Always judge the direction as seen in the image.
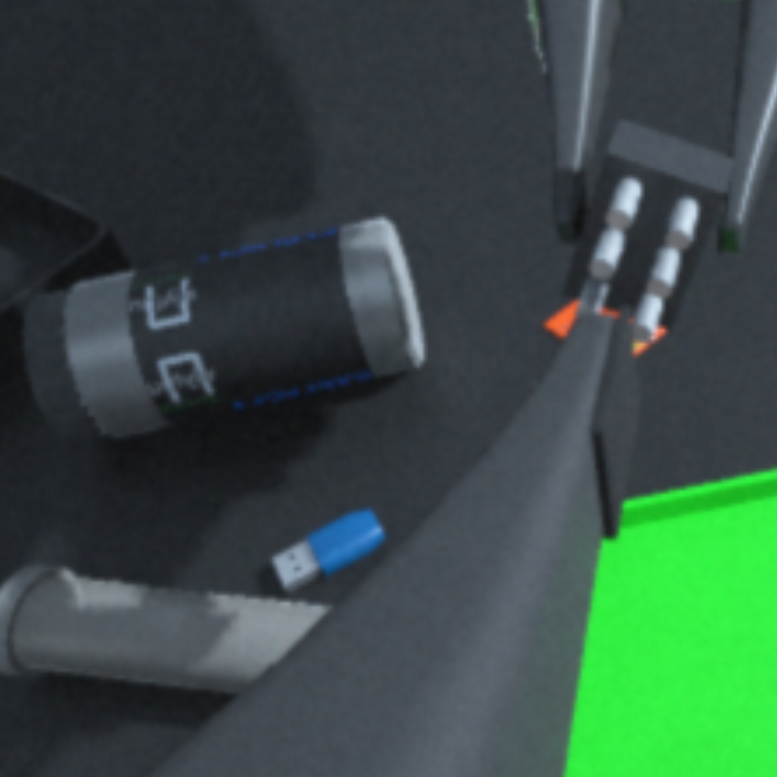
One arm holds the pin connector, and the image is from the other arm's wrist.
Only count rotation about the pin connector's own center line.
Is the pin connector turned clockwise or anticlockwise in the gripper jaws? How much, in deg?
clockwise, 18°
